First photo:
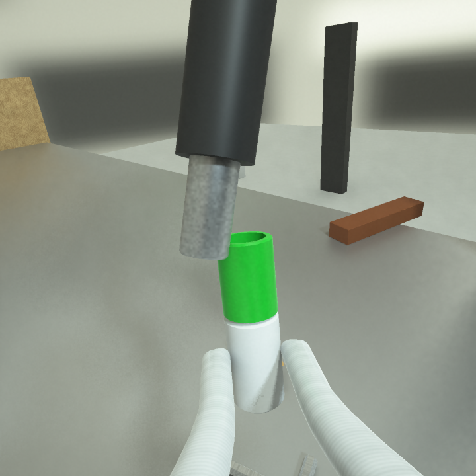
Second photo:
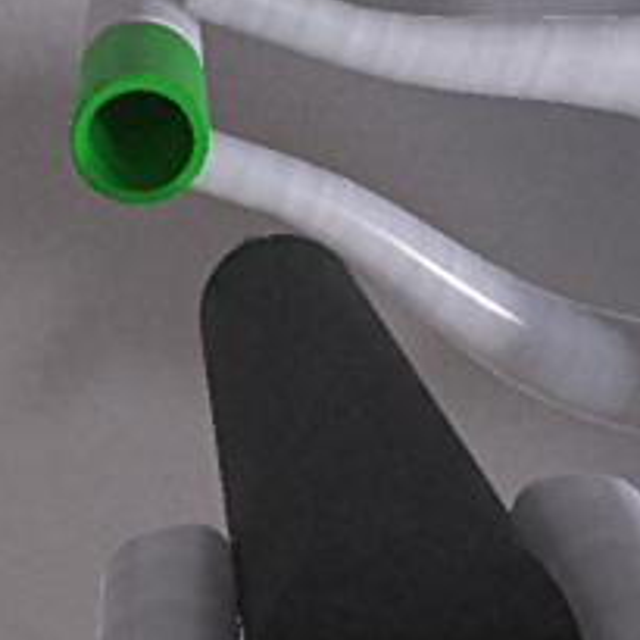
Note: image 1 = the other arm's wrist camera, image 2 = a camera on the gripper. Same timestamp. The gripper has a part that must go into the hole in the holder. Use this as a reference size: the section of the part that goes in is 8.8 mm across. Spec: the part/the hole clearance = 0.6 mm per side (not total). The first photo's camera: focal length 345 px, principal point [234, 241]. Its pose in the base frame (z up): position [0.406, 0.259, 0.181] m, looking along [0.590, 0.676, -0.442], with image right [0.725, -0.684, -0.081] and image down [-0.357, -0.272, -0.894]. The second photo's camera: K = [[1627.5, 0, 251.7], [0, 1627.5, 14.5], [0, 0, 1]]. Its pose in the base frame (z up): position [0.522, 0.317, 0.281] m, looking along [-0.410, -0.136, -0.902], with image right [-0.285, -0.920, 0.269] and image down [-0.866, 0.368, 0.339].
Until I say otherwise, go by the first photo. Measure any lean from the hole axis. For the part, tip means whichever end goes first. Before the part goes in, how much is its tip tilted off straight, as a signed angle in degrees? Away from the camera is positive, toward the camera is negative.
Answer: -5°
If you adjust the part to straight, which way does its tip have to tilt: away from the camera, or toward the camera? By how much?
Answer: Away from the camera, 5 degrees
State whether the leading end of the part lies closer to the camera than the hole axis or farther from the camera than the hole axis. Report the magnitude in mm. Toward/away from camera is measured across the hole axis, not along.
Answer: 15.7 mm closer
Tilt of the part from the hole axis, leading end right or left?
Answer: left
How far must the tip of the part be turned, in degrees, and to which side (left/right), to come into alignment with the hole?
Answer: 13 degrees, right
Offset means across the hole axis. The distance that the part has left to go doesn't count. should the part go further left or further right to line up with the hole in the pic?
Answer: further right
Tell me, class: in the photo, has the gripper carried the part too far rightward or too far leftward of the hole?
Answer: It has carried it too far leftward.
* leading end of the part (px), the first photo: [203, 254]
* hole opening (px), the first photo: [243, 237]
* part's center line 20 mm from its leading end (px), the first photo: [217, 140]
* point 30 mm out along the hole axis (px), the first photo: [230, 95]
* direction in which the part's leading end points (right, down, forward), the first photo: [-0.13, 0.98, 0.13]
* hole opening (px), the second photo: [139, 141]
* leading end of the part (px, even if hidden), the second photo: [266, 277]
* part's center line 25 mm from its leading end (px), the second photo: [289, 337]
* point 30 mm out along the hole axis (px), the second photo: [136, 282]
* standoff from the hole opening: 1.2 mm
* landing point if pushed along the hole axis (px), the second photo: [265, 272]
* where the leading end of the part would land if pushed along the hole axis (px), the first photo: [204, 261]
